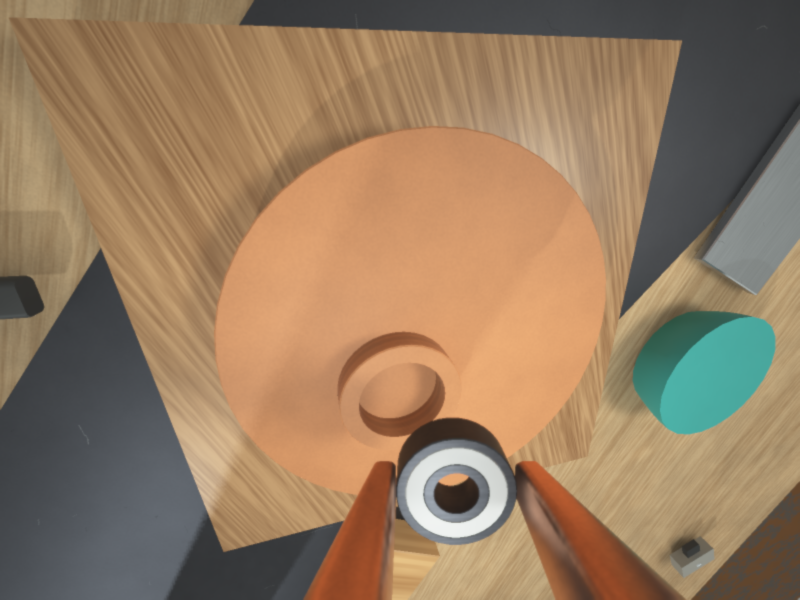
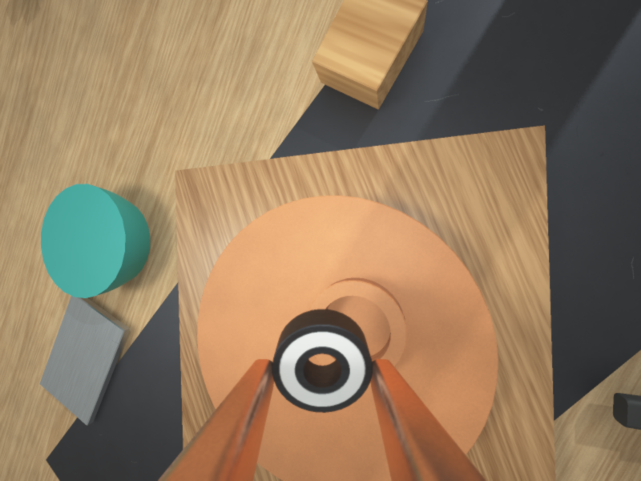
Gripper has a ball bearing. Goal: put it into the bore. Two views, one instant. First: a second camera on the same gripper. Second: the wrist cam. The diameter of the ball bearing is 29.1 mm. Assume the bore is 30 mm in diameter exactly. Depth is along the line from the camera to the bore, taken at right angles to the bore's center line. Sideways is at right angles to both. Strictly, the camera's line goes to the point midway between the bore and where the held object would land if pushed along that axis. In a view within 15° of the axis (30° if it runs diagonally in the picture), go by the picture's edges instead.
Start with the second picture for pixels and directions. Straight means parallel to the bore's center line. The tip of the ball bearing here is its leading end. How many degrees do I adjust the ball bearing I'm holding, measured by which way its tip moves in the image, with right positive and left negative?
18.3°

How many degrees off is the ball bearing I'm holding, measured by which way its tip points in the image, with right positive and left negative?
-18.3°

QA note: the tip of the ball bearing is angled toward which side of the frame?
Left

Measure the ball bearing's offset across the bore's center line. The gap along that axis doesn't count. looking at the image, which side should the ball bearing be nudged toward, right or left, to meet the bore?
right

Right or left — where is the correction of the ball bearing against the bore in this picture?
Right

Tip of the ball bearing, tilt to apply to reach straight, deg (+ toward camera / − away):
-4.6°
